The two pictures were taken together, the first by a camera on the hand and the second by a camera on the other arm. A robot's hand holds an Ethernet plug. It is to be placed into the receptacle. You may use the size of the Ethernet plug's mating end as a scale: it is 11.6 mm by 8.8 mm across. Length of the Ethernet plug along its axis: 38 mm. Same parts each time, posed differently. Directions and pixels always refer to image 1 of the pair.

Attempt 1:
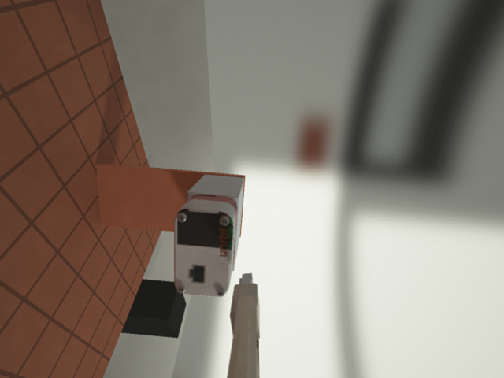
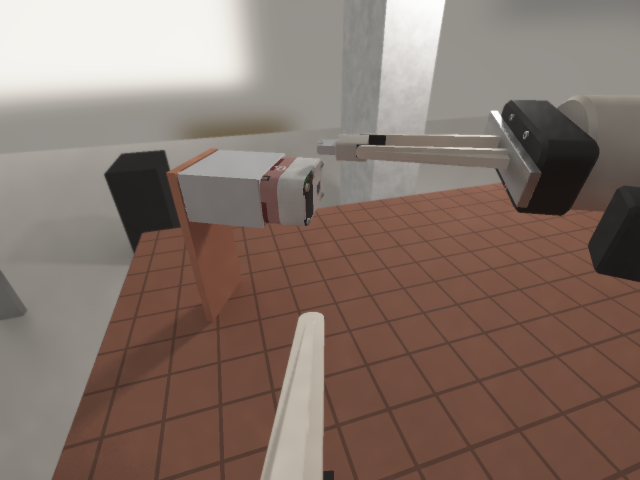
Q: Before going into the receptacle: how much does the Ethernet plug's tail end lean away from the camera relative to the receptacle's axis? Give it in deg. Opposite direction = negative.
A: 0.0

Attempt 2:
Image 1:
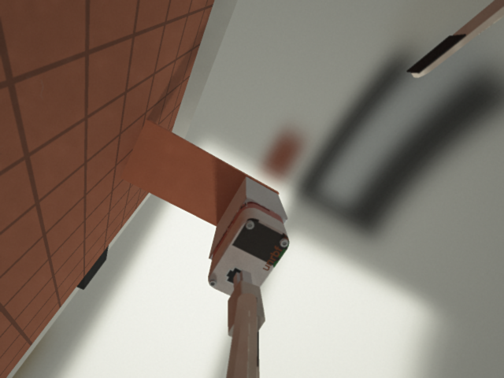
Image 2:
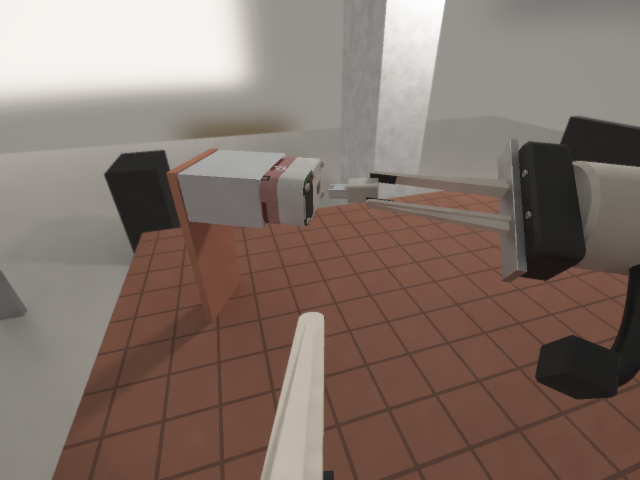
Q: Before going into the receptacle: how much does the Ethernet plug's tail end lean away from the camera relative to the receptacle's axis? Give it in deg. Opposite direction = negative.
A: +2.3
